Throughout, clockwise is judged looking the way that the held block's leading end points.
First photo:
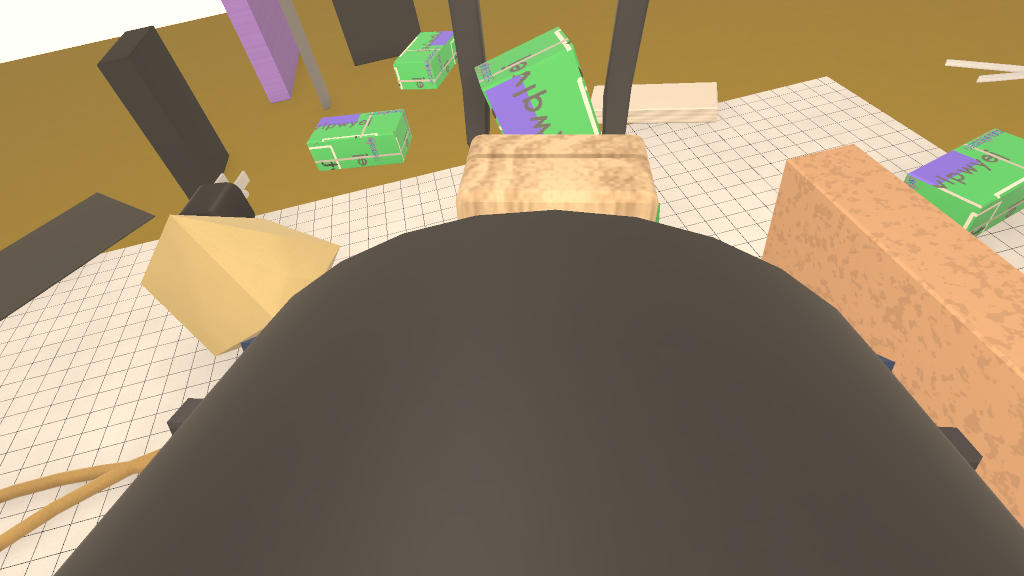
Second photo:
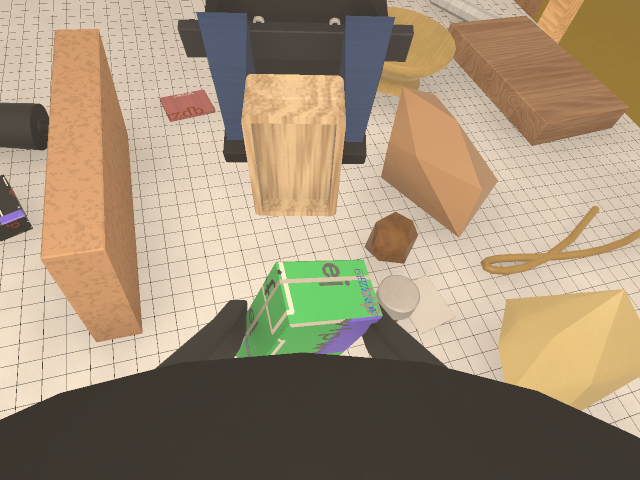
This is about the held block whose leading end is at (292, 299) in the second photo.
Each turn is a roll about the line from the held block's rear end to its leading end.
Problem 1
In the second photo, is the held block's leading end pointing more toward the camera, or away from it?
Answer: away
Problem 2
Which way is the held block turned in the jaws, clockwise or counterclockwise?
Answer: clockwise
